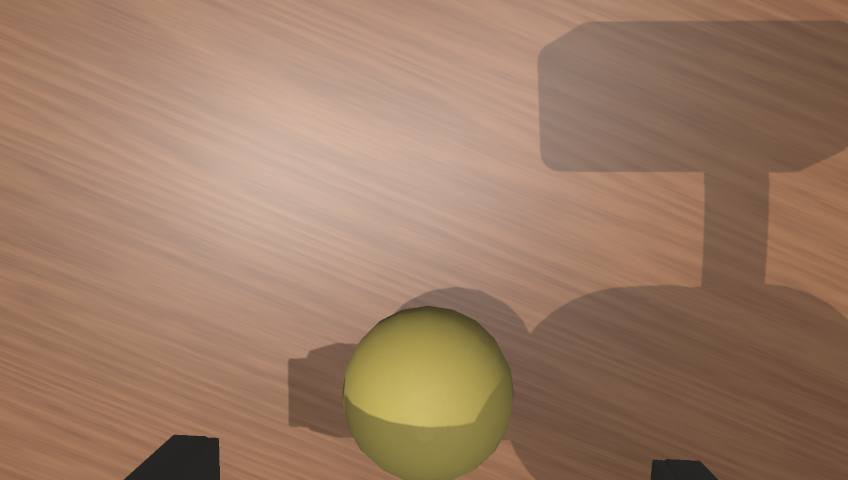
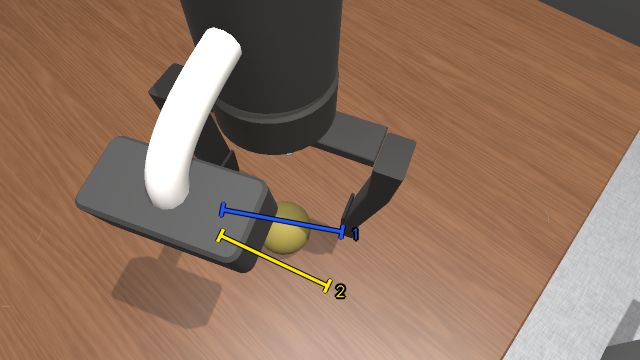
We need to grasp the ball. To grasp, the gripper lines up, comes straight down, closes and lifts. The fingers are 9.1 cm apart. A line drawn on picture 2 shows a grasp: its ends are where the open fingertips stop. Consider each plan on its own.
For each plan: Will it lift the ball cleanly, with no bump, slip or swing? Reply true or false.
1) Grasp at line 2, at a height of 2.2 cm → false
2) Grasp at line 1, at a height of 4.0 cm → false
